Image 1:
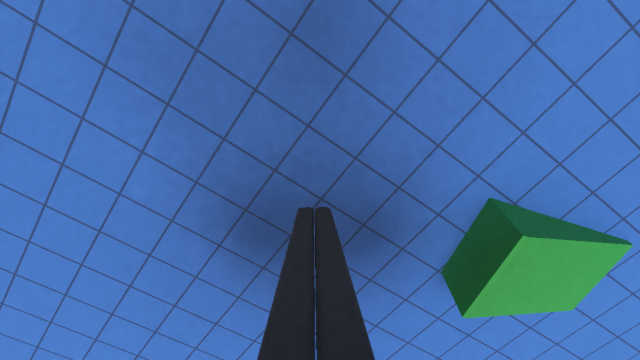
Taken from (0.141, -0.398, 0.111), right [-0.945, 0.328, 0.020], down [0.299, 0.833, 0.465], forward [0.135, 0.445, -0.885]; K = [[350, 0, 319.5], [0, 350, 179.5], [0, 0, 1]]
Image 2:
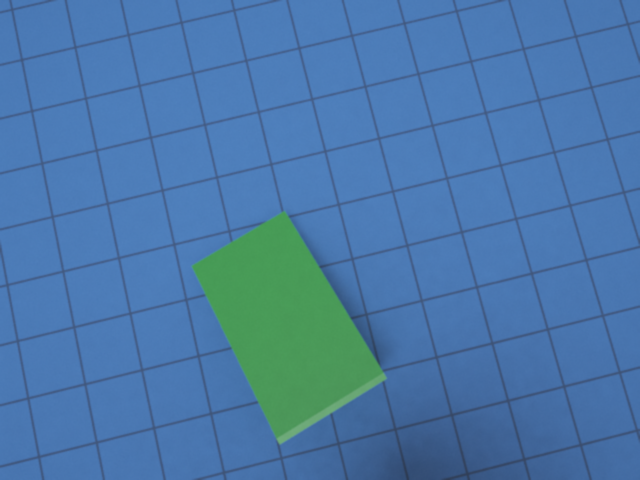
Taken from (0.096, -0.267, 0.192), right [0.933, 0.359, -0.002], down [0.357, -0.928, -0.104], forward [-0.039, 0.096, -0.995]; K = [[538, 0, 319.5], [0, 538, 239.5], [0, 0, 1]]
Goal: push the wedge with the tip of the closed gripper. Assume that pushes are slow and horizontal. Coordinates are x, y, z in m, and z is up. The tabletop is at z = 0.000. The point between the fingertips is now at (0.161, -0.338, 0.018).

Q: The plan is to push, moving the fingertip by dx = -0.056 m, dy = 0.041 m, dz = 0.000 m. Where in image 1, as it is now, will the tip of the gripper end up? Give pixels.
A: (504, 266)

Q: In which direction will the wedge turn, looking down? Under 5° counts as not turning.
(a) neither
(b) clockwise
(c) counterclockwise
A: a

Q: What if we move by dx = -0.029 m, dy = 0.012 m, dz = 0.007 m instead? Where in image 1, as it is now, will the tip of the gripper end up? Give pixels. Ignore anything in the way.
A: (417, 237)

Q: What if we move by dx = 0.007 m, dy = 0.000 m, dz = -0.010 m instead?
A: (294, 210)
